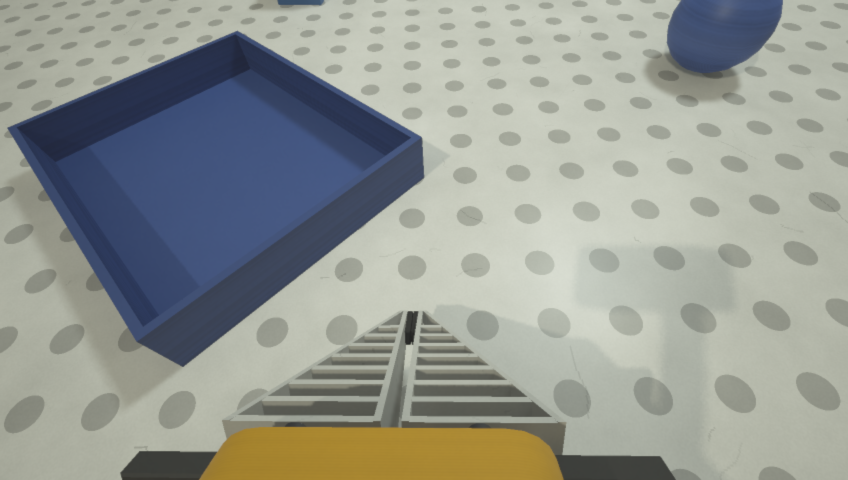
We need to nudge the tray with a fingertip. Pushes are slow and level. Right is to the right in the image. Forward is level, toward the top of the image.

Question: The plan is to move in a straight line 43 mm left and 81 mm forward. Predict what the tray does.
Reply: It slides, and turns counterclockwise by about 5° (seen from above).

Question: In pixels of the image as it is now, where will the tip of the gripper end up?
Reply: (331, 170)

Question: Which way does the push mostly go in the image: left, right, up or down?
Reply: up

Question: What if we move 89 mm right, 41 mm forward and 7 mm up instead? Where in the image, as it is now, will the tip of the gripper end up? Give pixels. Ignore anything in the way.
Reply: (624, 215)
